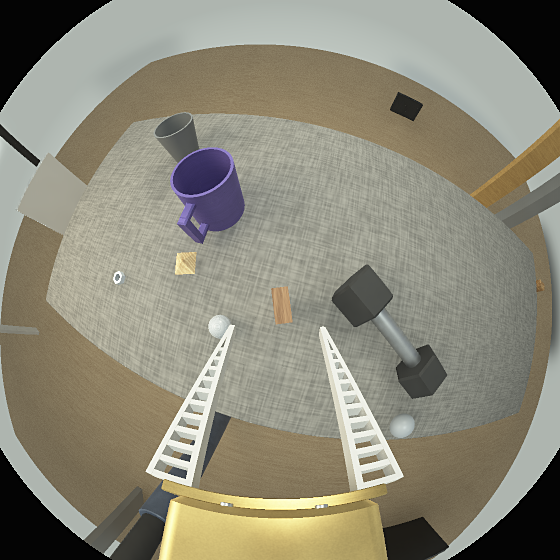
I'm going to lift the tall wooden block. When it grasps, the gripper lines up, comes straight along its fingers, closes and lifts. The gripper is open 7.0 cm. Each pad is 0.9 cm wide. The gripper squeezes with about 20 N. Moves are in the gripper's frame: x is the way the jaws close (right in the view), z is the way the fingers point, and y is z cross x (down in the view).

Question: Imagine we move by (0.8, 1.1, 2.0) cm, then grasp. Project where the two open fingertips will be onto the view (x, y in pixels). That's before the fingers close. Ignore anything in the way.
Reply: (248, 325) and (322, 326)

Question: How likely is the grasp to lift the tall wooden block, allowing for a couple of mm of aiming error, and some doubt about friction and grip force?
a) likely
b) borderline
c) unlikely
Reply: c

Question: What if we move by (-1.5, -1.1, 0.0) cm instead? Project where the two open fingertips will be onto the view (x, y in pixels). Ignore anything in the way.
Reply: (216, 317) and (302, 320)

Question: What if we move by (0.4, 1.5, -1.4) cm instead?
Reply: (239, 353) and (324, 354)

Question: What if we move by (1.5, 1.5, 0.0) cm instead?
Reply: (253, 343) and (333, 343)

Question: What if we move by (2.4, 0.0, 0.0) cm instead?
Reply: (263, 330) and (346, 330)
